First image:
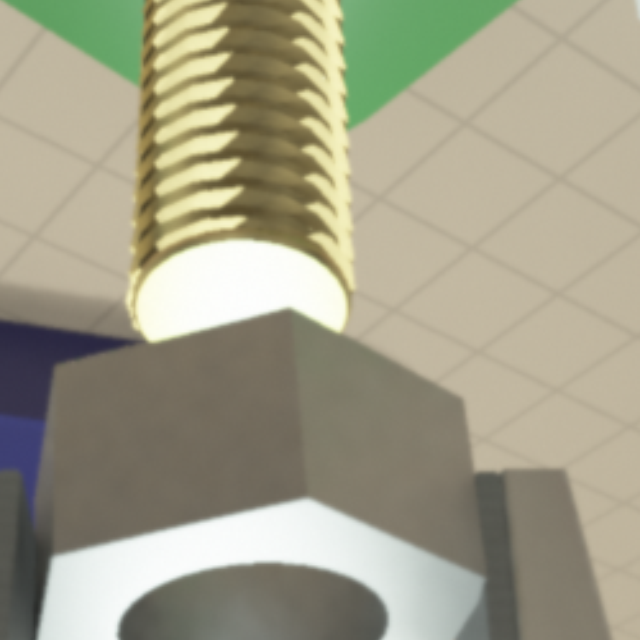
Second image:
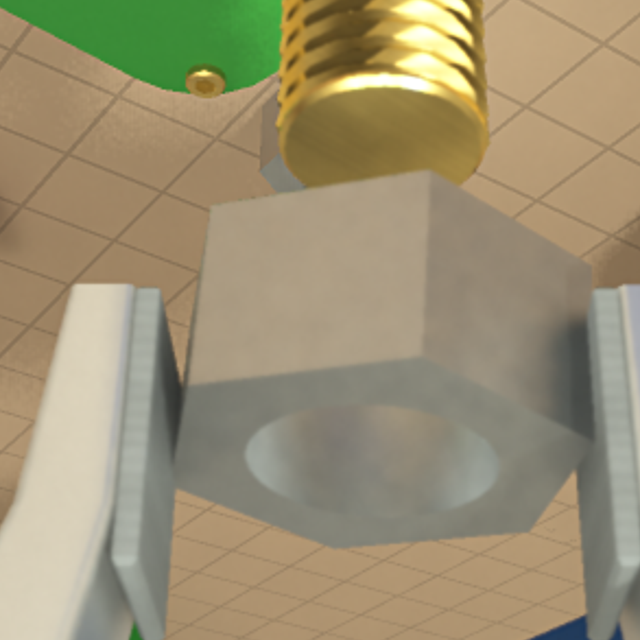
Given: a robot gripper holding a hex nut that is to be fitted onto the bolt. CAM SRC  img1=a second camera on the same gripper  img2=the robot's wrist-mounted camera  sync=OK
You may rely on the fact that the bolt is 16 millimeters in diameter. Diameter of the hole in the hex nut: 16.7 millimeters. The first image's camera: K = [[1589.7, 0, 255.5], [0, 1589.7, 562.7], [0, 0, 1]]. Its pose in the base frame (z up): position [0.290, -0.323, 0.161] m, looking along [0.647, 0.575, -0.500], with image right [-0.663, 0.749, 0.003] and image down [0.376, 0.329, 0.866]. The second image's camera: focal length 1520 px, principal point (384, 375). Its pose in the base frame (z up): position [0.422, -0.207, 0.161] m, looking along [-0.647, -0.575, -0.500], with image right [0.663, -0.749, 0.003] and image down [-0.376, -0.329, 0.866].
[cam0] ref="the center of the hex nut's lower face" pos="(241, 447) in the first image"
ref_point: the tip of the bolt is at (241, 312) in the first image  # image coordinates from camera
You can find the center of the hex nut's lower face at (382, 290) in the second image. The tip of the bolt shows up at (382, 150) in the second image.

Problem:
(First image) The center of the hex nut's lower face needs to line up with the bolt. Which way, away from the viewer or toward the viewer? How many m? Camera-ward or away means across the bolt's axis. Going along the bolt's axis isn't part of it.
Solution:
away, 0.0008 m
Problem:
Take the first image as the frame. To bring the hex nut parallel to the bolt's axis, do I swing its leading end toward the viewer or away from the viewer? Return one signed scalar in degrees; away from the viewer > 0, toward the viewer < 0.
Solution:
-1
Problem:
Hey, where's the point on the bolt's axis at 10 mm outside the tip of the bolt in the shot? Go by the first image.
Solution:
(241, 430)
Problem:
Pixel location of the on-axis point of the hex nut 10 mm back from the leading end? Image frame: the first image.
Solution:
(249, 579)
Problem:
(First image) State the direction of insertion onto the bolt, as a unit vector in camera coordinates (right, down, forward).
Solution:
[0.00, -0.87, 0.50]
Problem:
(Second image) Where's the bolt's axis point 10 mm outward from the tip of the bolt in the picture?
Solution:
(383, 262)
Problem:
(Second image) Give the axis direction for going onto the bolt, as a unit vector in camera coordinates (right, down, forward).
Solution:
[0.00, -0.87, 0.50]
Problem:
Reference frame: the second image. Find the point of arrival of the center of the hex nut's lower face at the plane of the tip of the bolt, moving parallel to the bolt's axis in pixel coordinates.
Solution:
(382, 156)
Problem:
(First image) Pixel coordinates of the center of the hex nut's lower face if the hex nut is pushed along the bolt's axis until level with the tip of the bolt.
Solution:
(241, 305)
